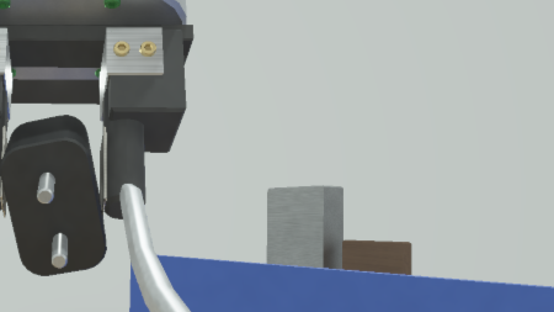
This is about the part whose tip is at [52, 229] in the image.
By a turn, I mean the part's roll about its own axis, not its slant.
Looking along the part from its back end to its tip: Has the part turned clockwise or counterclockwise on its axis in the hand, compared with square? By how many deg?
clockwise, 13 degrees
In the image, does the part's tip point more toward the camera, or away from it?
toward
